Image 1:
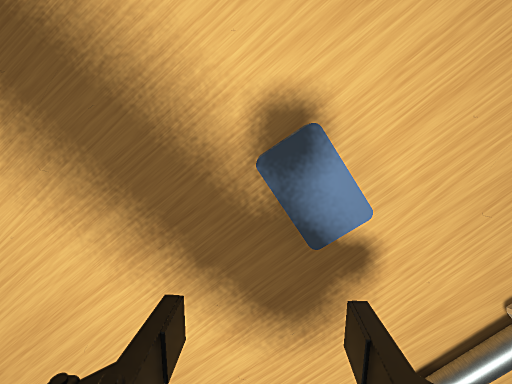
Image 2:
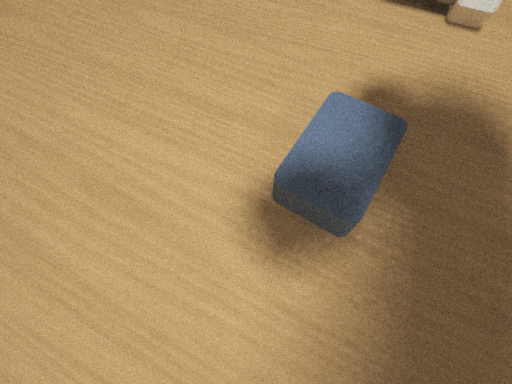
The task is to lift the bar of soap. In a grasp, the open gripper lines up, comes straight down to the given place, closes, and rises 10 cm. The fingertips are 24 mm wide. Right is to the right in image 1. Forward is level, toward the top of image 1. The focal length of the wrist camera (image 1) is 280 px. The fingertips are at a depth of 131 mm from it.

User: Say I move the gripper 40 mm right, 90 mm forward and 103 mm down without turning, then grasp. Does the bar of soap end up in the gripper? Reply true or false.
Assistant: false

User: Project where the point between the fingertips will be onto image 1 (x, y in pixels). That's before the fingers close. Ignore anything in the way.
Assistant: [319, 128]

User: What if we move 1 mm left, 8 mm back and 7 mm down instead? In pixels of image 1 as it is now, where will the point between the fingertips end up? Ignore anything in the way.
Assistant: [261, 325]

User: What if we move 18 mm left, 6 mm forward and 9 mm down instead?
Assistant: [229, 297]

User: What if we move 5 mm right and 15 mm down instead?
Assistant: [274, 302]

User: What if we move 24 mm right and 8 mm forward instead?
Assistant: [316, 305]

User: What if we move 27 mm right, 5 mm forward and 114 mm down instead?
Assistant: [297, 229]
